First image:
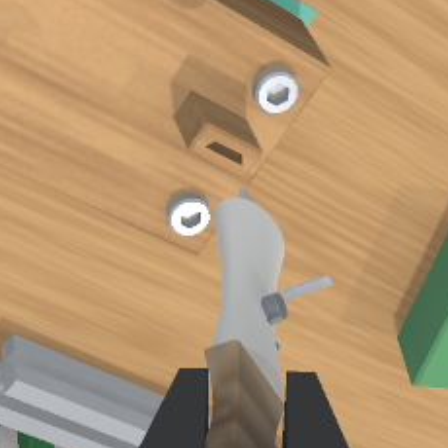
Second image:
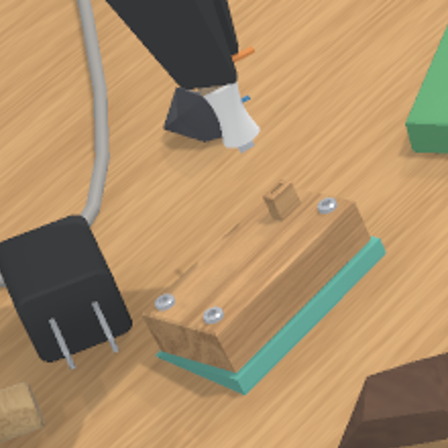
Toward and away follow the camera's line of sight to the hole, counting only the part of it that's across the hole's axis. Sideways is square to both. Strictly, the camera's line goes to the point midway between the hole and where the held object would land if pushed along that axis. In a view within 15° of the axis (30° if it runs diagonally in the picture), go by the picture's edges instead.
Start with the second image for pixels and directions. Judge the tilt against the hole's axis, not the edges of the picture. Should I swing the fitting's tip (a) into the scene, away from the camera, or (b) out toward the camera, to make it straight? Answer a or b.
b

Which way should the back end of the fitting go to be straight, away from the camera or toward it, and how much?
Away from the camera, 17 degrees.

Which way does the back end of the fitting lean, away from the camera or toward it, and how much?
Toward the camera, 17 degrees.

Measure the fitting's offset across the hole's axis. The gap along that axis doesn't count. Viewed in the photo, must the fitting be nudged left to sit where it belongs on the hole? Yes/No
No

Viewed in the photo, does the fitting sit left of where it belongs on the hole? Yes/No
Yes

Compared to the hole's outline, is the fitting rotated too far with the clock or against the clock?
with
